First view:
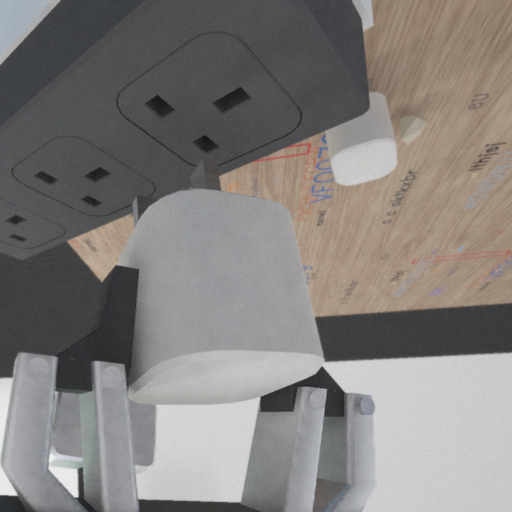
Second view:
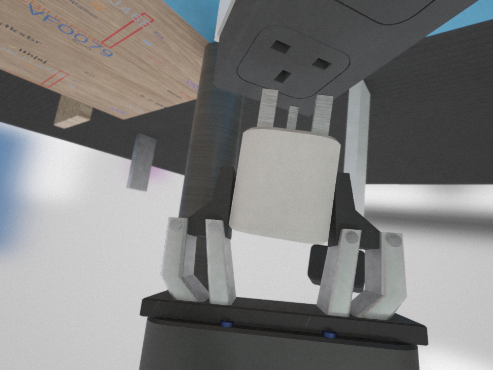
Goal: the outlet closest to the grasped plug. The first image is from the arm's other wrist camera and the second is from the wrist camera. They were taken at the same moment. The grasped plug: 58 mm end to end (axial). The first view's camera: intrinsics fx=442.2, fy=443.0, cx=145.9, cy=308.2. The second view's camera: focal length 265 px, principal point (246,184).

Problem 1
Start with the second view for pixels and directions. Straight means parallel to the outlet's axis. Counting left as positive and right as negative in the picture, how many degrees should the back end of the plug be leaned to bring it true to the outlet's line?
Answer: -5°

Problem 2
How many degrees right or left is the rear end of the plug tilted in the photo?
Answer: 5° left.

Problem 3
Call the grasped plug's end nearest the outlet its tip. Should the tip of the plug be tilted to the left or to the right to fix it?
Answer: The tip should be tilted to the left.

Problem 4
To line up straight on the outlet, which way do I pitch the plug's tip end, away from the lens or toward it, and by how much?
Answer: Away from the lens, 9°

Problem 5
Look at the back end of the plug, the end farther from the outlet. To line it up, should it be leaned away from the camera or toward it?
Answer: Toward it

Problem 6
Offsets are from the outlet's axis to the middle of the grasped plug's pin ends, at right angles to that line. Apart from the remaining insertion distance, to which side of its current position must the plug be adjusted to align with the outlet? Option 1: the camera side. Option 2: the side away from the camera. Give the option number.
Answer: 2

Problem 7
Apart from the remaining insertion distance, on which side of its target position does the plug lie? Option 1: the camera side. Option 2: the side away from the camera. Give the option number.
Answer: 1

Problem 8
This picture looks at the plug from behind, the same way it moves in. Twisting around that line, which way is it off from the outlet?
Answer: Counterclockwise.

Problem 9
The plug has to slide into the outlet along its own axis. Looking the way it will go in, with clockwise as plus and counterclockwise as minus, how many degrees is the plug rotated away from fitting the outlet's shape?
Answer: -27°

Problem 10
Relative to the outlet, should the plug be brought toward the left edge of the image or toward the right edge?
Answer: It should be brought toward the left edge.

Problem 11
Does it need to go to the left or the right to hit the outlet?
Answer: left
